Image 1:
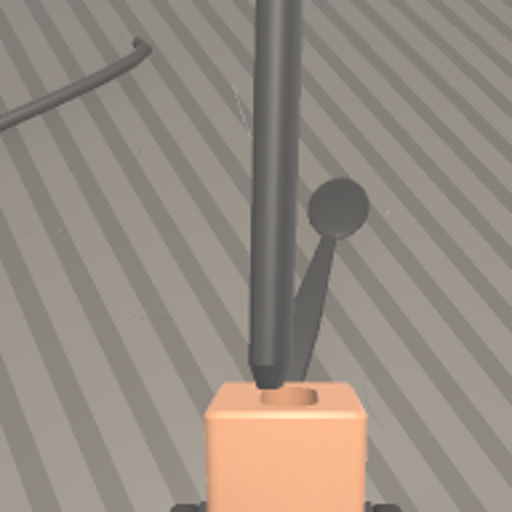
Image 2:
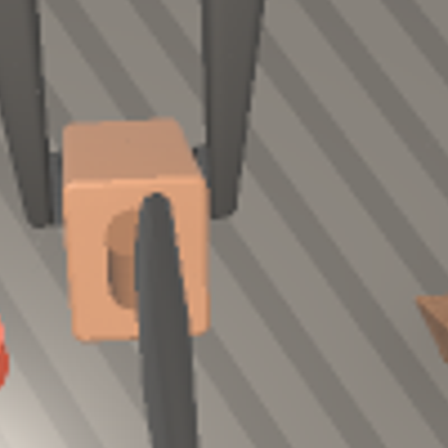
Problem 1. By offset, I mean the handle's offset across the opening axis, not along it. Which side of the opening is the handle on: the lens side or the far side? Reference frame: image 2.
the lens side

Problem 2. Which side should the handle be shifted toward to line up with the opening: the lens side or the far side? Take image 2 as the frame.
the far side

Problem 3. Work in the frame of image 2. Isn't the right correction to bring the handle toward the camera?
No

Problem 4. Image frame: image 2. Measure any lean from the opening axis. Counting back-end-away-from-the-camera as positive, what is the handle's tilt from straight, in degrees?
4 degrees

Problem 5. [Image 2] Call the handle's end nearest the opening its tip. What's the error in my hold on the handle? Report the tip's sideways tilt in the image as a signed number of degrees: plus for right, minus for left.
2°

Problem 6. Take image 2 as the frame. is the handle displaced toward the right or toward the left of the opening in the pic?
toward the right

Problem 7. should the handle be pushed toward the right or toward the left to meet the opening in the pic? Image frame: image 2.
toward the left

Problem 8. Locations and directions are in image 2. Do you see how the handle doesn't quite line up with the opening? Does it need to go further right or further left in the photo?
It needs to go further left.

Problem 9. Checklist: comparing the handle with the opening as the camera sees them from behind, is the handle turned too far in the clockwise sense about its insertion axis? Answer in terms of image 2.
Yes
